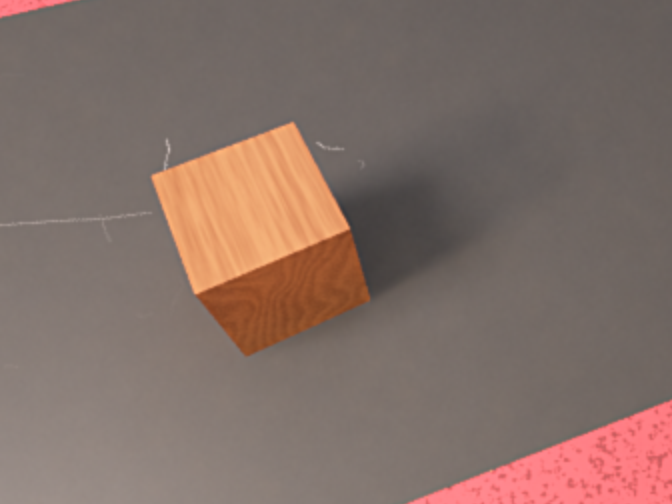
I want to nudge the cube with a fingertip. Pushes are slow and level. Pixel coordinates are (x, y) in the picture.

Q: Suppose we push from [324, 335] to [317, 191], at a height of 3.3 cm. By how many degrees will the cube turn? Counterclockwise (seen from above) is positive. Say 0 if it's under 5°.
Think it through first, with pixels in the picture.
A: In the picture, it goes mostly up.
The center of mass is at [269, 242]. Projected to the push's height, it's at [261, 227].
The push's line passes right of the center of mass.
Pushing up, right of the center of mass, turns it counterclockwise.
Answer: 33
